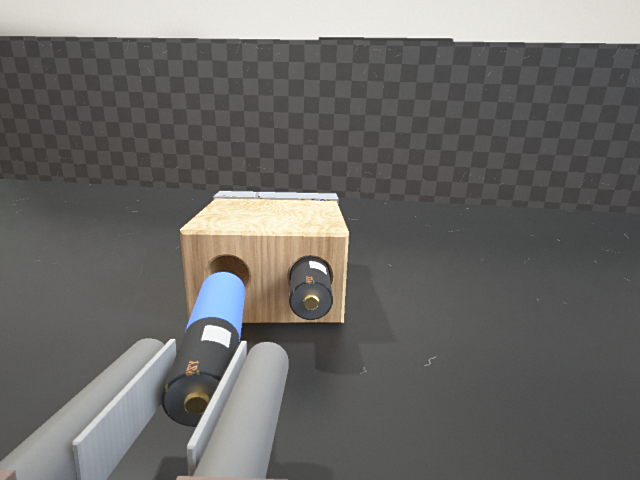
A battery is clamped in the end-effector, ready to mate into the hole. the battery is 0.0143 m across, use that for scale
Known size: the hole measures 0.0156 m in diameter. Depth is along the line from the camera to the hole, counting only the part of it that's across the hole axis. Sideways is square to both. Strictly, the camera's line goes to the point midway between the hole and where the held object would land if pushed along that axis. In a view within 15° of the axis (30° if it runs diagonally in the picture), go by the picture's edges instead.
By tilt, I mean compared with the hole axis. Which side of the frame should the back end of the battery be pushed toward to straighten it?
Left
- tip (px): (223,291)
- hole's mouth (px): (227,276)
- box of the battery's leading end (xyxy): [201, 271, 245, 309]
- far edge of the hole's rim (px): (219,293)
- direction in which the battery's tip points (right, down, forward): [-0.16, -0.31, 0.94]
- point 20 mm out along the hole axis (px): (214,302)
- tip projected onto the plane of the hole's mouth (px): (230,276)
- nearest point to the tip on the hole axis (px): (220,290)
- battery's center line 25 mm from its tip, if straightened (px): (203,332)
